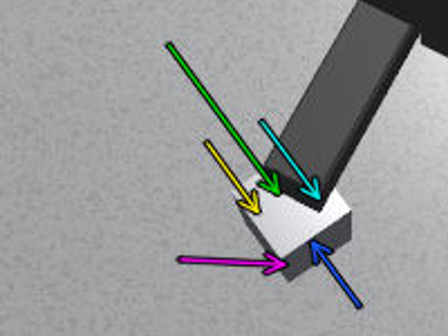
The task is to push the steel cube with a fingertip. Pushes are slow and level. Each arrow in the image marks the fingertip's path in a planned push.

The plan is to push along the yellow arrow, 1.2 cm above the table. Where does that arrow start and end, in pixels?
From (207, 142) to (257, 211)

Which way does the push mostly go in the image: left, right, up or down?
down

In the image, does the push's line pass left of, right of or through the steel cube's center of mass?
Left of it

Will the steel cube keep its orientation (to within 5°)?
No
